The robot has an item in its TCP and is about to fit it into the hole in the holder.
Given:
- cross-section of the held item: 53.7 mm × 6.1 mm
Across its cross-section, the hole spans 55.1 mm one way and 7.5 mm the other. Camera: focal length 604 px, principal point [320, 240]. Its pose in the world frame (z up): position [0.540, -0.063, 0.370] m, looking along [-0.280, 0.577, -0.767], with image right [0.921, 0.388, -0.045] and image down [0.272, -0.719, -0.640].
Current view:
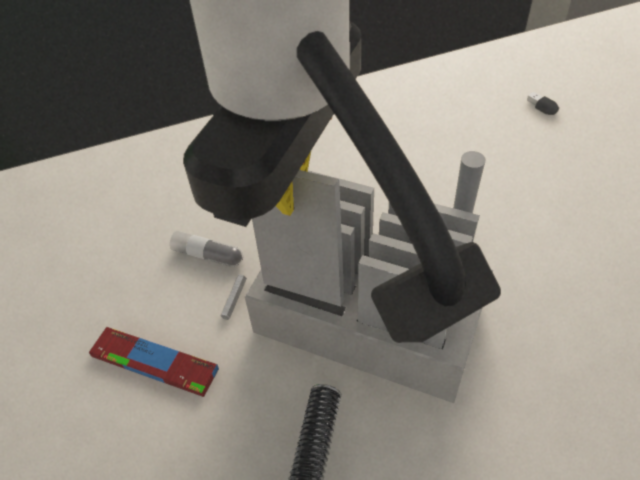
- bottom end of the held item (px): [303, 291]
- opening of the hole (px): [304, 298]
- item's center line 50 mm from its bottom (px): [296, 236]
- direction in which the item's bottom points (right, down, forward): [0.06, 0.70, 0.71]
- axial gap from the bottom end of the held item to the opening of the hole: 7.7 mm
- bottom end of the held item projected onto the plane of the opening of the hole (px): [304, 298]
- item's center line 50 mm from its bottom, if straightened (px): [297, 241]

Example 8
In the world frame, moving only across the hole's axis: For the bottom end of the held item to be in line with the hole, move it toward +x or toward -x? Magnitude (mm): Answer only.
+x, 0.2 mm

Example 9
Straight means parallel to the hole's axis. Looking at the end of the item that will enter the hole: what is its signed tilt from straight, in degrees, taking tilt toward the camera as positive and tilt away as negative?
5°

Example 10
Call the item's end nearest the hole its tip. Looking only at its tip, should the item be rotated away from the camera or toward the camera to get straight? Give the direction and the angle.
Away from the camera, 5°

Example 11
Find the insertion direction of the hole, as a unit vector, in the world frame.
[0.00, 0.00, -1.00]

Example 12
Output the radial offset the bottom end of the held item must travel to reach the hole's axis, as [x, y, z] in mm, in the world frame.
[0.2, 0.0, 0.0]

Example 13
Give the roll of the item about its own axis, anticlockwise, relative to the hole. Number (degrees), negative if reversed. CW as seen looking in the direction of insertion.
0
